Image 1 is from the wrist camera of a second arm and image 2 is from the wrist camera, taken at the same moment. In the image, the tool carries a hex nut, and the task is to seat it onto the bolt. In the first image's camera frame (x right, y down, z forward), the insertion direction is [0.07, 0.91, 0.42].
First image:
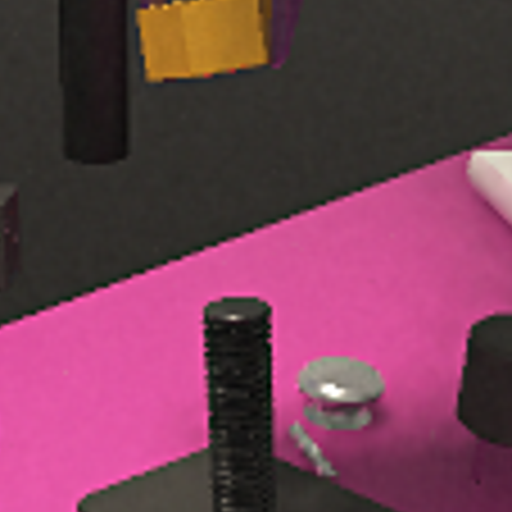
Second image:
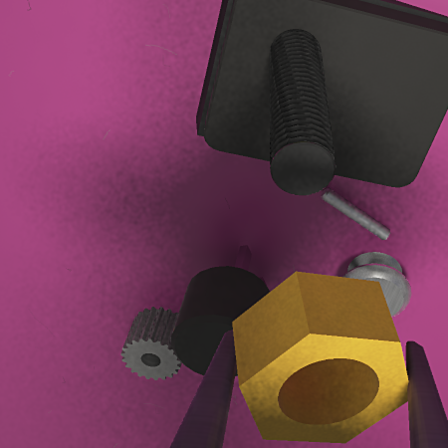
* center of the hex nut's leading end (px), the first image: (219, 68)
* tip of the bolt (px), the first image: (236, 306)
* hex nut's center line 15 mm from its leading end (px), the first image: (210, 5)
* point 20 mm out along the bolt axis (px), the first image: (233, 235)
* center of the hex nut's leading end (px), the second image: (314, 329)
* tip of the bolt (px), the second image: (303, 170)
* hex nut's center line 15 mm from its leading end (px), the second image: (327, 384)
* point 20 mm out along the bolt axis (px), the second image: (305, 213)
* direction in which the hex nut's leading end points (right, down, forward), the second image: [-0.16, -0.58, 0.80]
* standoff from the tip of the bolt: 64.0 mm
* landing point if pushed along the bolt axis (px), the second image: (303, 160)
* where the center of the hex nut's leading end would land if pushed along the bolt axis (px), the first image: (229, 310)
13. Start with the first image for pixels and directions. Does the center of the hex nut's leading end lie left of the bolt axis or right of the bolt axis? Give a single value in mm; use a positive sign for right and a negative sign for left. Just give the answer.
-2.1
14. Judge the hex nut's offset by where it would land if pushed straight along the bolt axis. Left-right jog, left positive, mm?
-2.1 mm
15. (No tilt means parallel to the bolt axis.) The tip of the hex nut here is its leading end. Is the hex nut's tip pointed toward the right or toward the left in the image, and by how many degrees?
Toward the right, 6°
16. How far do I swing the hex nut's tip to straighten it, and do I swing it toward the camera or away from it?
4°, away from the camera
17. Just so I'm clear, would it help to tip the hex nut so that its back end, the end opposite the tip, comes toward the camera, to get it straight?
Yes
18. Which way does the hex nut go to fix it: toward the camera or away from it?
Away from the camera, 2.9 mm.
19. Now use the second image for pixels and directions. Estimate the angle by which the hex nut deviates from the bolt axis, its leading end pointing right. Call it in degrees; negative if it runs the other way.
-7
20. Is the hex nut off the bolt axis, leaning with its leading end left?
yes
